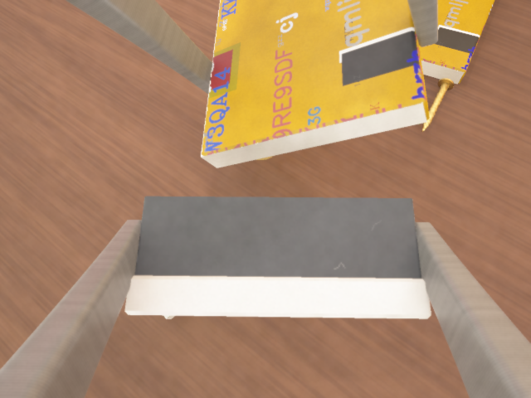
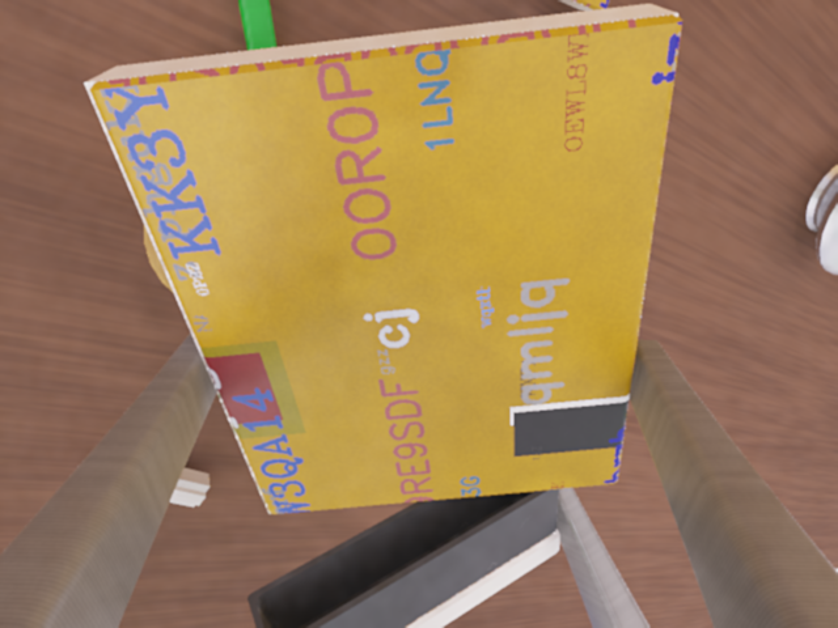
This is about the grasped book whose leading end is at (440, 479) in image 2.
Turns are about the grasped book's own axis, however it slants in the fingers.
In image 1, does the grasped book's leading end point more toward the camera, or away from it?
toward
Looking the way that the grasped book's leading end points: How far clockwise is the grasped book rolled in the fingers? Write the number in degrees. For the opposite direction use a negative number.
-2
